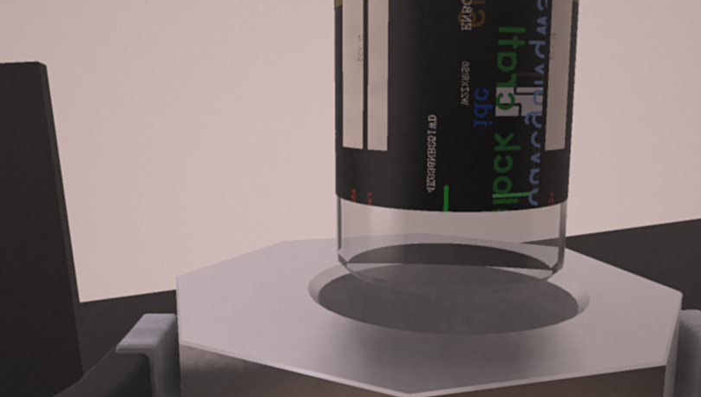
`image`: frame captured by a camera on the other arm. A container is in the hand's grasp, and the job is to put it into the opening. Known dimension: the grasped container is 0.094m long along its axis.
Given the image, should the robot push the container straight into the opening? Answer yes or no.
No. Shift the container 8.0 mm away from the camera. Then push it straight in.
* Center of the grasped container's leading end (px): (447, 265)
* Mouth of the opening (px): (445, 285)
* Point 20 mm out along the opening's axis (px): (447, 189)
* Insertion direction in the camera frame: [0.00, 0.98, 0.17]
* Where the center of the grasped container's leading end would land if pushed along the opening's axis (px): (446, 297)
